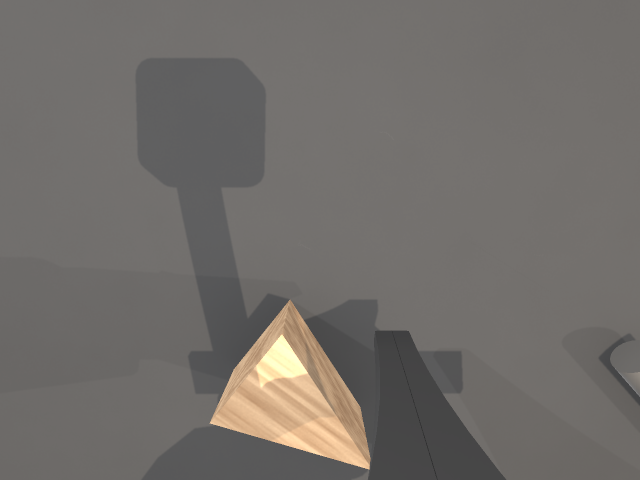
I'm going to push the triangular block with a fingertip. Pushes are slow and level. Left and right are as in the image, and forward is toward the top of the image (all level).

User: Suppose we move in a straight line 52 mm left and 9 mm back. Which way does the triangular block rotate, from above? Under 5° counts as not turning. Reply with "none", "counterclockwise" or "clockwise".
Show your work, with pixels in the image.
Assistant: The push goes from [390, 333] to [237, 358].
In the image, it goes mostly left.
The center of mass is at [292, 381]. Projected to the push's height, it's at [290, 394].
The push's line passes above the center of mass.
Pushing left, above the center of mass, turns it counterclockwise.
Answer: counterclockwise
